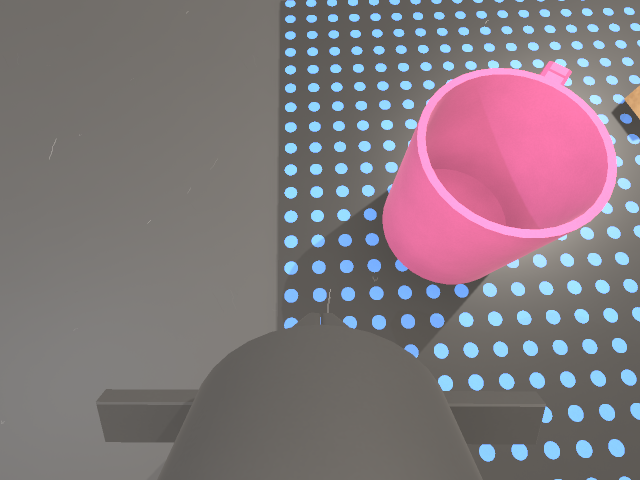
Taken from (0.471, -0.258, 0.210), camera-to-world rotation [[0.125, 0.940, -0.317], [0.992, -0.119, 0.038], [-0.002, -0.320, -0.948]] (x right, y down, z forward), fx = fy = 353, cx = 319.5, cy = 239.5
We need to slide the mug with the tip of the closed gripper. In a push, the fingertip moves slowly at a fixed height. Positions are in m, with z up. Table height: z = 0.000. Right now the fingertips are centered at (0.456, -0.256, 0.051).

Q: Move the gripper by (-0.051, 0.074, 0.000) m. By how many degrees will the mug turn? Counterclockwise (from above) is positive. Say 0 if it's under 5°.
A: 0

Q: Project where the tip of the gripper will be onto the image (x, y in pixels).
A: (456, 197)

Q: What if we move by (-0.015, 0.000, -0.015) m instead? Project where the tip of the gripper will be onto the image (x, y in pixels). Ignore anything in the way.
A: (317, 294)

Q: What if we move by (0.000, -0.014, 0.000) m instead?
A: (289, 325)
